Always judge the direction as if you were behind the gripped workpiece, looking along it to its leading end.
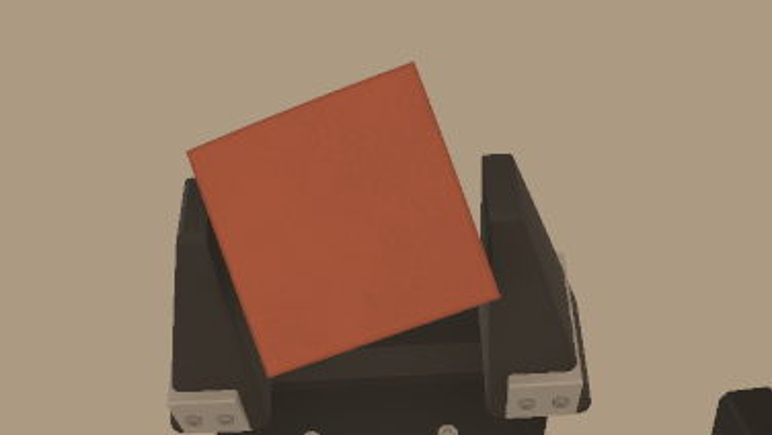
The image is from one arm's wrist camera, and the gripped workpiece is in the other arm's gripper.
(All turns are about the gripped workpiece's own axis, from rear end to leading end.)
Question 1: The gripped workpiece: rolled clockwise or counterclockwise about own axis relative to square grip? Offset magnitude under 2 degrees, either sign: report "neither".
clockwise
